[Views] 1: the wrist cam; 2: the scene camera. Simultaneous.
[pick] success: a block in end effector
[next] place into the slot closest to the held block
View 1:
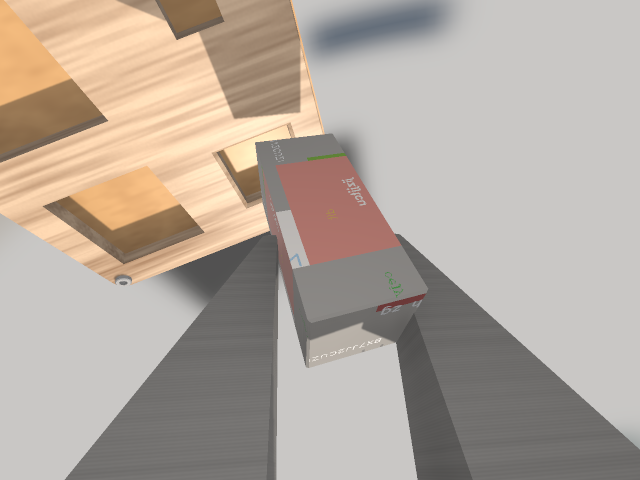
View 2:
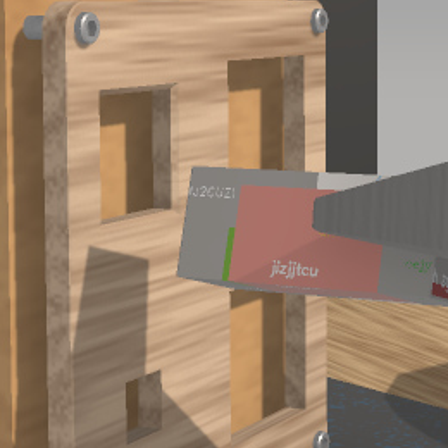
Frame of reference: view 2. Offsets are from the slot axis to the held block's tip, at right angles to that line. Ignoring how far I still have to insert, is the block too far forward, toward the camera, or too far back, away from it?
It's too far forward.

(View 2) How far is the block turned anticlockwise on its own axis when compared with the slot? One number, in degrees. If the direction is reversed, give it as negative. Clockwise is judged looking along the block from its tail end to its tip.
-16

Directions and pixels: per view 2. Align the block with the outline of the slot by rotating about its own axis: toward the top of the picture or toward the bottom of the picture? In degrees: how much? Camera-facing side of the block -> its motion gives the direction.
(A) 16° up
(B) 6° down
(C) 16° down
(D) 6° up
C

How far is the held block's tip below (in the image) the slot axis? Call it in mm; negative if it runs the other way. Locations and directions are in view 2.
14.6

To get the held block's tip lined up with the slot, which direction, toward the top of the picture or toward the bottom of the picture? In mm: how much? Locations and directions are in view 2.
Up, 14.6 mm

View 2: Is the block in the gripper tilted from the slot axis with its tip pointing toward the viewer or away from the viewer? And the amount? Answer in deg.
0°
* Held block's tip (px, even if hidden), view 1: x=294, y=169
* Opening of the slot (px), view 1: x=266, y=169
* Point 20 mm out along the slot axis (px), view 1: x=276, y=203
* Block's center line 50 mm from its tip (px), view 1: x=352, y=311
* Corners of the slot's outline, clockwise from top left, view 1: x=216, y=154, x=288, y=126, x=307, y=182, x=247, y=205
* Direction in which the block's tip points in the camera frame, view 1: [-0.29, -0.73, 0.62]
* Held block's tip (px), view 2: x=211, y=228
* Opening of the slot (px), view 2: x=141, y=155
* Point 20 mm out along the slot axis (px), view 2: x=221, y=159
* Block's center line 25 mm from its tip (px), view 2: x=320, y=236
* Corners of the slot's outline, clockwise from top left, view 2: x=103, y=96, x=175, y=88, x=176, y=209, x=104, y=226
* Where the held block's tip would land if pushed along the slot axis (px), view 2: x=114, y=222
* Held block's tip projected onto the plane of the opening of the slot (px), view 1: x=279, y=130

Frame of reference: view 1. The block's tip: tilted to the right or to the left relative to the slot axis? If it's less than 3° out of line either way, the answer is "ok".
ok

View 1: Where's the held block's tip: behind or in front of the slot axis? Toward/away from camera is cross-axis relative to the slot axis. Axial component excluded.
In front

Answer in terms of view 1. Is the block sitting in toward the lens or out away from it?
in
